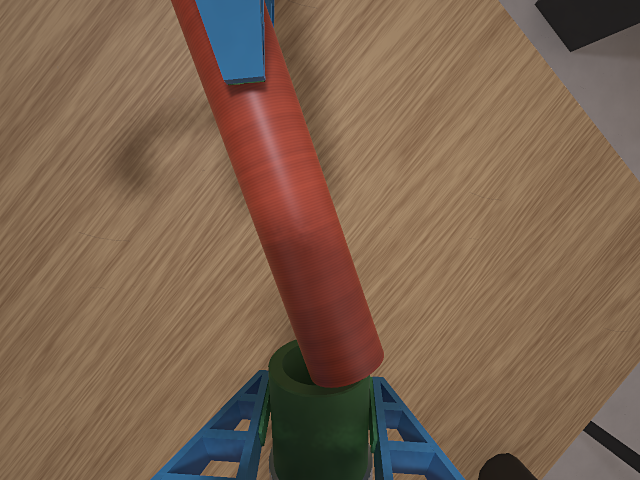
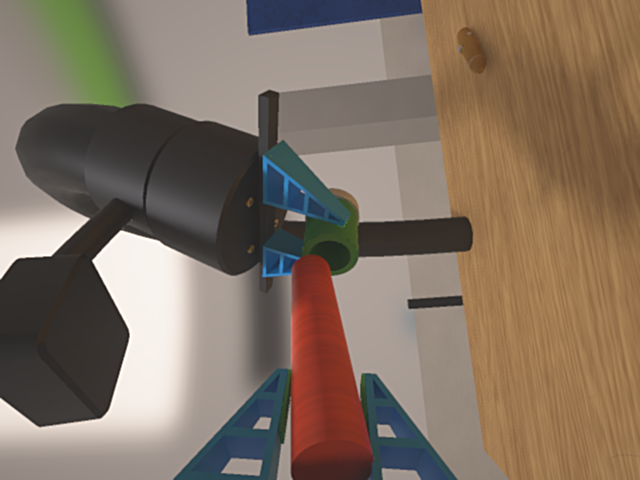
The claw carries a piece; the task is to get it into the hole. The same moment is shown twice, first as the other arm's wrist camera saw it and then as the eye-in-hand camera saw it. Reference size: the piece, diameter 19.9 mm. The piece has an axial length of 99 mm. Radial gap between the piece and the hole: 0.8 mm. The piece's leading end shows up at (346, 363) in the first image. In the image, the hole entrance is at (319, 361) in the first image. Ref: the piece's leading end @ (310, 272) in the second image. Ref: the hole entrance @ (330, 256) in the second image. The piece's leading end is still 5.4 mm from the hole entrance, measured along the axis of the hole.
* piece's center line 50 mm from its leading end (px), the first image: (281, 177)
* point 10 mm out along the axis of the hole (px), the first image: (318, 329)
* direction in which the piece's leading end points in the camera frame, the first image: [0.33, 0.94, 0.11]
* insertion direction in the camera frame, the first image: [0.01, 0.97, 0.23]
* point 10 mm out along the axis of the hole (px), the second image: (329, 270)
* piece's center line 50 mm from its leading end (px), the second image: (317, 334)
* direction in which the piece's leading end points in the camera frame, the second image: [-0.08, -0.38, 0.92]
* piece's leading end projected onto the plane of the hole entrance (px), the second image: (311, 264)
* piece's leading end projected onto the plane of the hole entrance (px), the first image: (346, 381)
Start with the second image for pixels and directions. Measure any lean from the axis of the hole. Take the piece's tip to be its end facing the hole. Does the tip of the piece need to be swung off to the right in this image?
Yes.
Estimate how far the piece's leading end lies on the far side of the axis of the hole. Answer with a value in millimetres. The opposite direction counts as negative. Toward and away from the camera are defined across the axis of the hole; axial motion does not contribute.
+7.1
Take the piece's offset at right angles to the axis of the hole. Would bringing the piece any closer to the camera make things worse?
No
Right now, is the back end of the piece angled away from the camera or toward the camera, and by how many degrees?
Toward the camera, 18 degrees
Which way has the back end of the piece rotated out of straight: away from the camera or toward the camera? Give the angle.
Toward the camera, 18°
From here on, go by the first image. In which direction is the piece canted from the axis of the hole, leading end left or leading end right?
right
